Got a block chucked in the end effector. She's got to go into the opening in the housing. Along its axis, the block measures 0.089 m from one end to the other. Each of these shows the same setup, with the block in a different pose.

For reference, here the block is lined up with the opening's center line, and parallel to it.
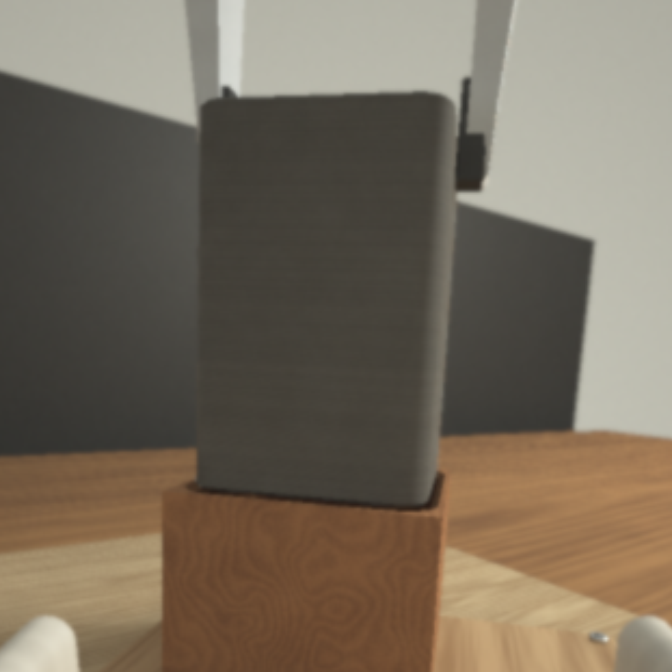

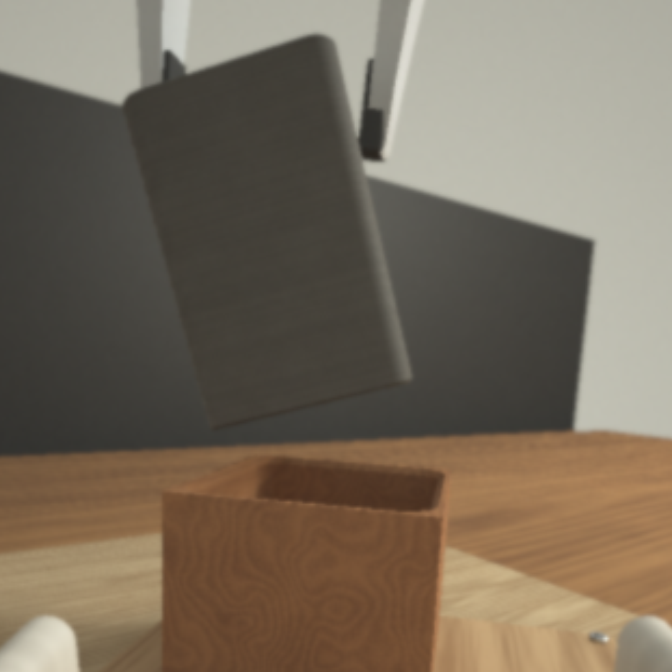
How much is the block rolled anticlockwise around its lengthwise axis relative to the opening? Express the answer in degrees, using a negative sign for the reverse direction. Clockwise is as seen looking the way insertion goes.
+6
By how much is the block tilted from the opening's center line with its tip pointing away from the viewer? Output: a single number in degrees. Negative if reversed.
-2
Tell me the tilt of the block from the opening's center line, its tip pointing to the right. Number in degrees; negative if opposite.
+17
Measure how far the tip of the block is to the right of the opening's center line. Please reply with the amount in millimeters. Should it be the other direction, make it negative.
-3.3

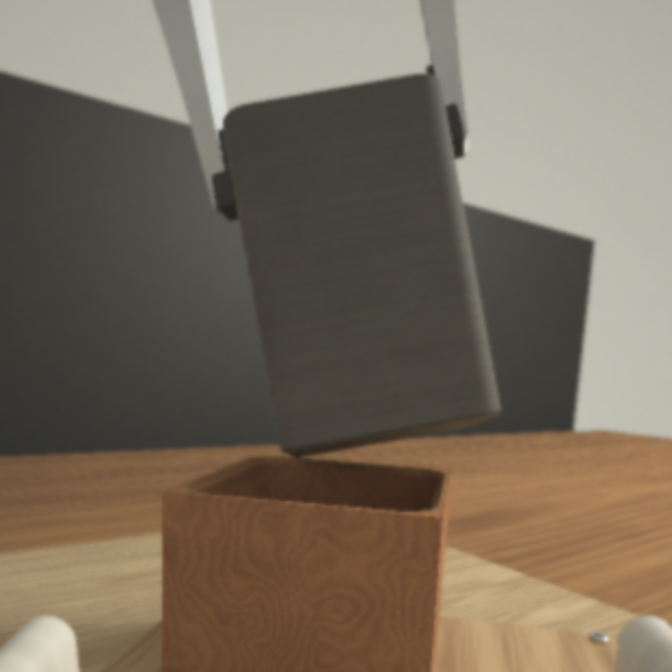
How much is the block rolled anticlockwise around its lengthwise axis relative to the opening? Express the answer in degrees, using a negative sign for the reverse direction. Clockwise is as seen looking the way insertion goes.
+12
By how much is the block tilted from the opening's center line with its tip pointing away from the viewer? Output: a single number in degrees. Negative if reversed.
-10
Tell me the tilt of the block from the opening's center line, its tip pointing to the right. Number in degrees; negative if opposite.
+13
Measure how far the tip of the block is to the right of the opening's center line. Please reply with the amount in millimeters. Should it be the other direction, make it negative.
+15.9

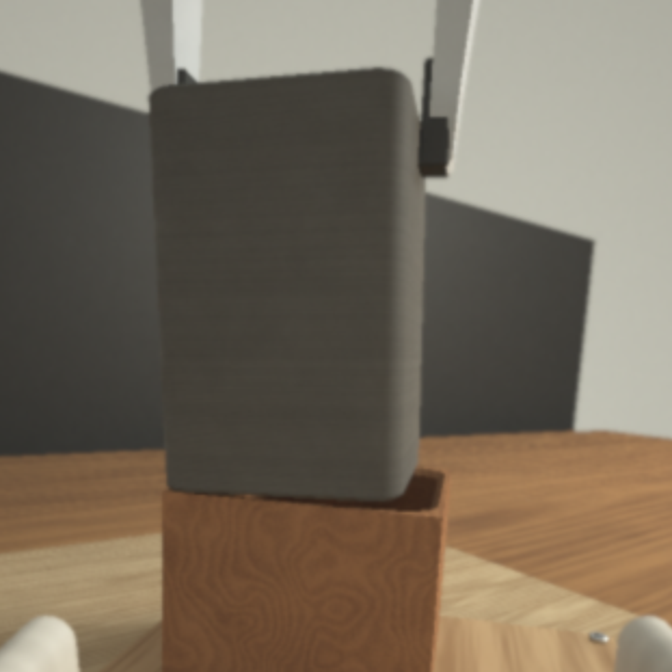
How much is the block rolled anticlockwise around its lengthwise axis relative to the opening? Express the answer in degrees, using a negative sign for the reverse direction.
0
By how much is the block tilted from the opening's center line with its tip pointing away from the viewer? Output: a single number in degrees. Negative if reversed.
+1
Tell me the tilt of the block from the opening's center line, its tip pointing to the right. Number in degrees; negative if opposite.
+3
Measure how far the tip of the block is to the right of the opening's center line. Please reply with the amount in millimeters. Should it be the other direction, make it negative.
-6.5

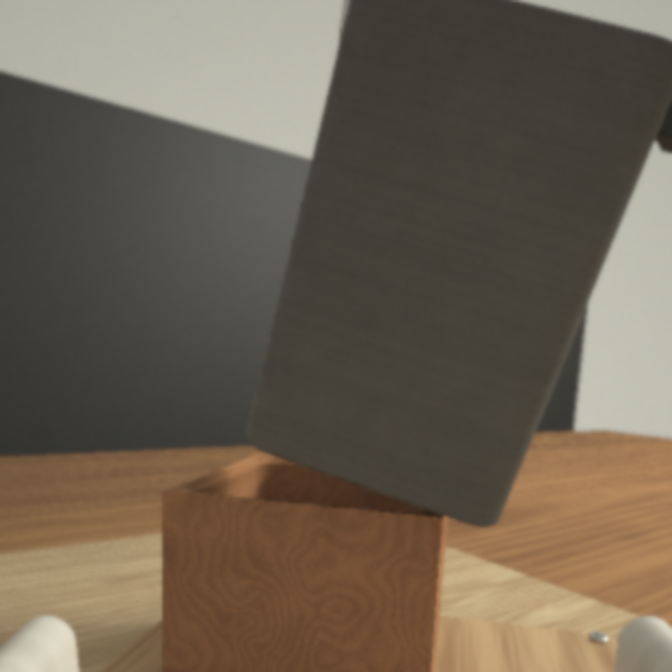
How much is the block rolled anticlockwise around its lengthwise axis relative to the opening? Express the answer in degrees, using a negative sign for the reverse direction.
0
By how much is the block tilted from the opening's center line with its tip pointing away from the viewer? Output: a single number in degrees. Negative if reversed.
+11
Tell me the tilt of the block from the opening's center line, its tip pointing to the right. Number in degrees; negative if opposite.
-13
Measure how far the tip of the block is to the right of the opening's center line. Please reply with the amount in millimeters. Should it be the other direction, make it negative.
+14.8

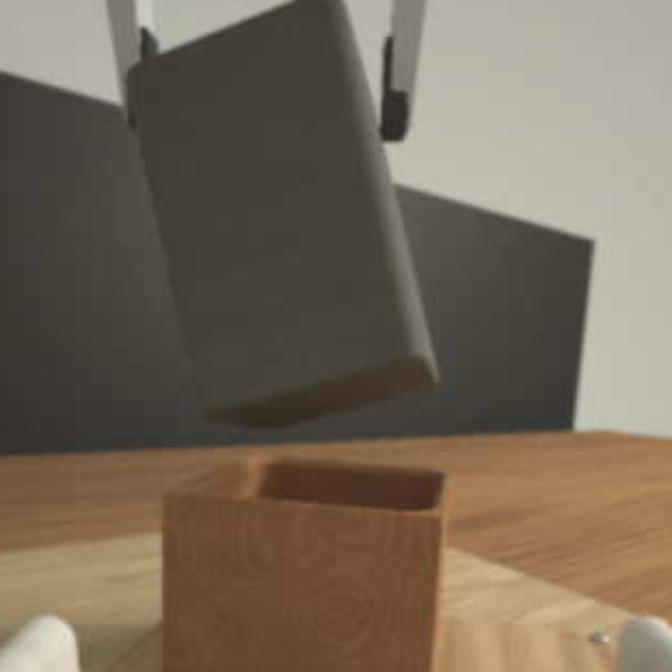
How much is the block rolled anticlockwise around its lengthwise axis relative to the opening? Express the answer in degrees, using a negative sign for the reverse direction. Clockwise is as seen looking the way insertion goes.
0
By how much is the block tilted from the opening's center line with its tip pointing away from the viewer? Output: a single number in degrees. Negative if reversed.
-12
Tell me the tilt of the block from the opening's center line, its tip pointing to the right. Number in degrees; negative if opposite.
+15
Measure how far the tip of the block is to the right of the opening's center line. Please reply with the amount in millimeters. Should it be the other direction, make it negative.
-0.1

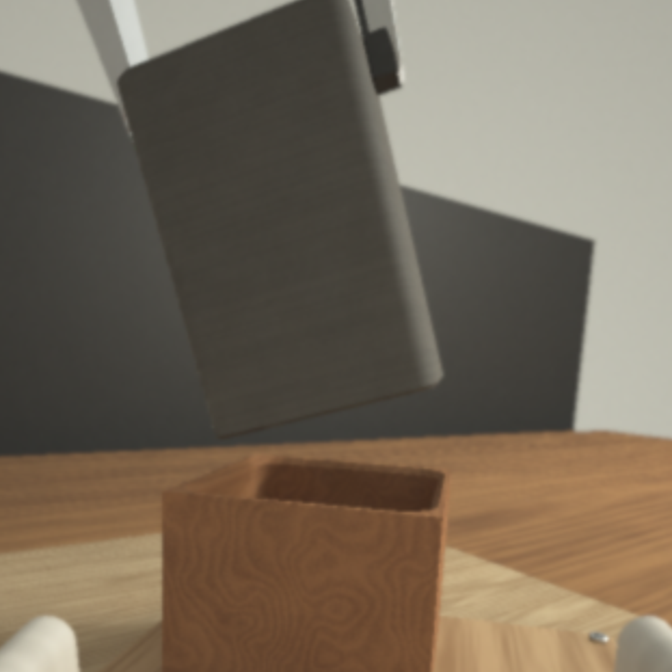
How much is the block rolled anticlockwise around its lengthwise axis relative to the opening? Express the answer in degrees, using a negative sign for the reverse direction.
0
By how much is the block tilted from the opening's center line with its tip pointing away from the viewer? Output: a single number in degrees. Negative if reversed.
-2
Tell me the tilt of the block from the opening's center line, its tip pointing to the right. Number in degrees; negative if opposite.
+17
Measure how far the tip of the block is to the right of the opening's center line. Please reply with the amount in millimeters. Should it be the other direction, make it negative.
+2.5
